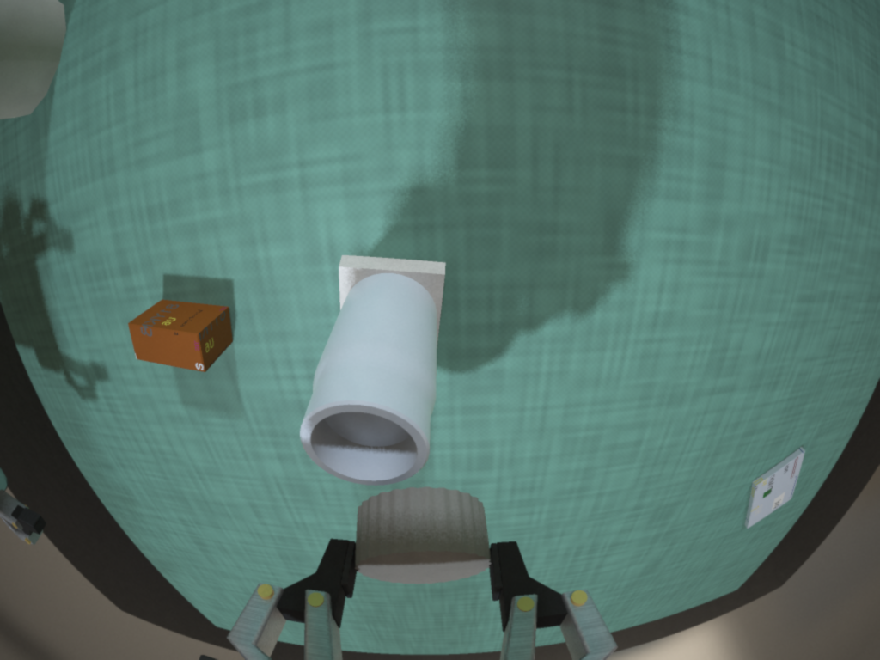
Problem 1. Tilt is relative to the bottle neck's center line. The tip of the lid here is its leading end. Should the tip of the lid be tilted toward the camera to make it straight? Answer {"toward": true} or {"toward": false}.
{"toward": false}
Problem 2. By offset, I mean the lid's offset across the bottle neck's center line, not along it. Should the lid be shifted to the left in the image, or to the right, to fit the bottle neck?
It should be shifted to the left.
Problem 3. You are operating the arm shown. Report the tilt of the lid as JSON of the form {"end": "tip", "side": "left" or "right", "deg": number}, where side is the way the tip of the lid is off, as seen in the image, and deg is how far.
{"end": "tip", "side": "left", "deg": 4.5}
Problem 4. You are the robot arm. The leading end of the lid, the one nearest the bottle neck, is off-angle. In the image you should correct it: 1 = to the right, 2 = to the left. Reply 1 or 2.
1
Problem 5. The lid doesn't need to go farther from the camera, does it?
No, it doesn't.
